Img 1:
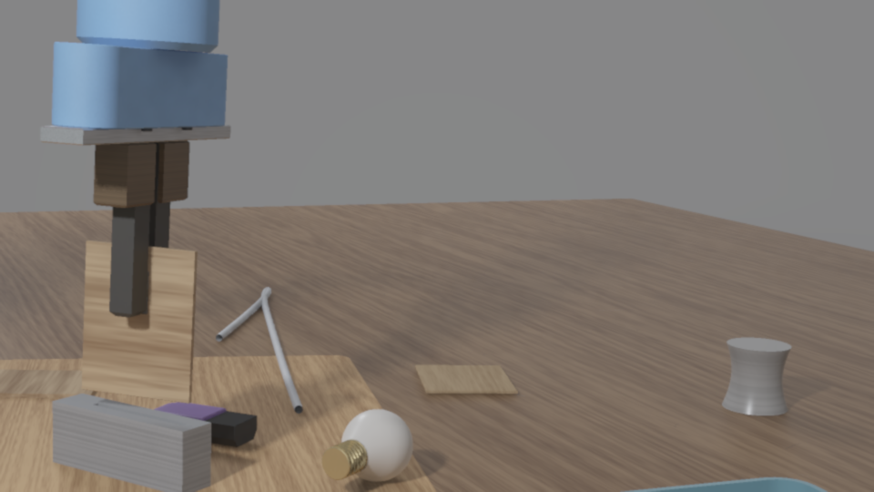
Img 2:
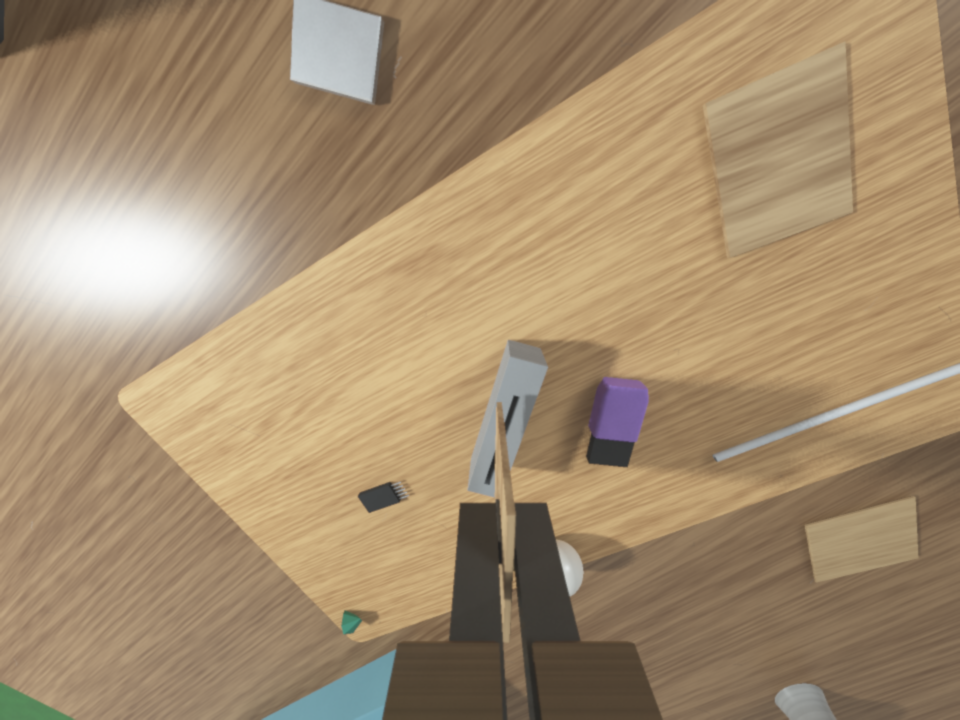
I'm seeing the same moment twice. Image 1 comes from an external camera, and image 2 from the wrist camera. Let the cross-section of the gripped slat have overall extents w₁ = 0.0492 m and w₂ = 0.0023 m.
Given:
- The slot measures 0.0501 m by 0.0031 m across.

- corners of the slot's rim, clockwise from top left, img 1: (92, 404), (98, 403), (187, 423), (182, 425)
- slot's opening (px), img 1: (139, 413)
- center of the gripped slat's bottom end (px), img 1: (135, 395)
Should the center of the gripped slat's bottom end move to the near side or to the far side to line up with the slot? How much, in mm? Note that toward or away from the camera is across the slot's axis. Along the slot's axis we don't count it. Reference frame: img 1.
far side, 1 mm
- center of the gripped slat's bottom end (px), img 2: (498, 451)
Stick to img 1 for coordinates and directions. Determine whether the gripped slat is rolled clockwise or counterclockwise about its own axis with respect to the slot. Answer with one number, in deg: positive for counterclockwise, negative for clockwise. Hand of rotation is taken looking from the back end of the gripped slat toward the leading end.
15
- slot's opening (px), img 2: (501, 442)
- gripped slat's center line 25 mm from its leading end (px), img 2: (501, 490)
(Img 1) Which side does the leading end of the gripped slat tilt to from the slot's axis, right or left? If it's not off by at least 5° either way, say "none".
none
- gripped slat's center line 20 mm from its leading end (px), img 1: (137, 347)
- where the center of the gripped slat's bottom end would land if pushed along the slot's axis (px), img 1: (135, 414)
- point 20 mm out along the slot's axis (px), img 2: (501, 469)
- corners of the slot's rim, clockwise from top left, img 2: (513, 395), (520, 396), (490, 485), (483, 483)
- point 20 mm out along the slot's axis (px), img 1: (139, 366)
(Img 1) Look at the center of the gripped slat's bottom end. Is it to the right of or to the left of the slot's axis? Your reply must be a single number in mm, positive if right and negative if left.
-1
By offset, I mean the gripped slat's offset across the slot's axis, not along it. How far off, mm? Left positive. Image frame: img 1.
1 mm
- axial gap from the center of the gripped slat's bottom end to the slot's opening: 8 mm
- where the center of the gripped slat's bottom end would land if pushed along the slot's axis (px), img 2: (497, 441)
